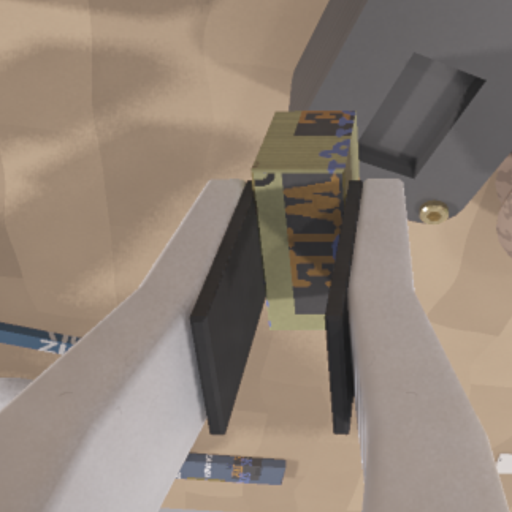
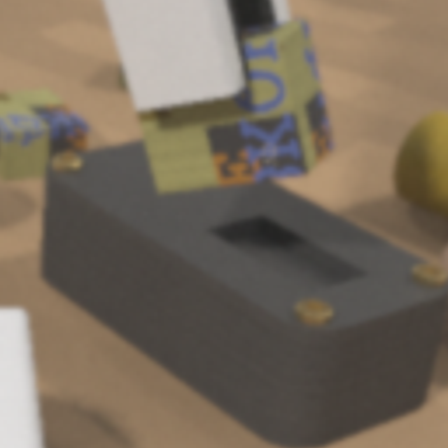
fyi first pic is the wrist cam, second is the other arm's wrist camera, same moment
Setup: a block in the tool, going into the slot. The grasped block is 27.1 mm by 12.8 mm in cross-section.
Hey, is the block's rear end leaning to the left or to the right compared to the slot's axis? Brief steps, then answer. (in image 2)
Leading end at (245, 172)
10 mm back along its center line: (232, 115)
If it were straight, that would be at (253, 115)
The difference has a component of 21.5 px to the left
At about 6.12 px/mm, that's 21.5 / 6.12 = 3.5 mm
Its rear end leans asin(3.5 / 10) = 20° that way, so its leading end points to the right
=> left
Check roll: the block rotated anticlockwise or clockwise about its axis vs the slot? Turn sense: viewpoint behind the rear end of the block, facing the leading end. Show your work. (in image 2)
Across its leading end, its midline runs from (174, 181) to (322, 162)
Matched to the slot, that would run from (196, 168) to (300, 176)
So it's rolled about 27° anticlockwise
=> anticlockwise
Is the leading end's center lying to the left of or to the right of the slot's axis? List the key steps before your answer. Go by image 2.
Leading end at (245, 172), slot at (285, 251)
Gap along the axis ≈ 20.0 mm
Pushed straight in, it lands at (231, 277)
Its miss has a component of 49.7 px to the left
Scale that way ≈ 5.63 px/mm
Offset = 49.7 / 5.63 = 8.8 mm
=> left
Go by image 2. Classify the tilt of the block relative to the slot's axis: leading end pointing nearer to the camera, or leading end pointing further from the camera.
nearer
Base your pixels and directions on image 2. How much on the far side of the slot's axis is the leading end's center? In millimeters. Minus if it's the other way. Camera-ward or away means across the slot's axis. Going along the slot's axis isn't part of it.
-13.7
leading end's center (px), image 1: (321, 186)
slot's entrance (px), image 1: (414, 120)
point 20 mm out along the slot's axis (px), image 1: (416, 201)
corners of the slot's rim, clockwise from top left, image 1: (414, 52), (486, 80), (414, 179), (347, 157)
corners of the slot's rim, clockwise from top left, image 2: (204, 229), (262, 214), (370, 274), (311, 292)
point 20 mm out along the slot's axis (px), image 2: (301, 149)
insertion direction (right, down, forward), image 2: [-0.05, 0.85, 0.53]
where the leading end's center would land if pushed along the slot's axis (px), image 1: (327, 104)
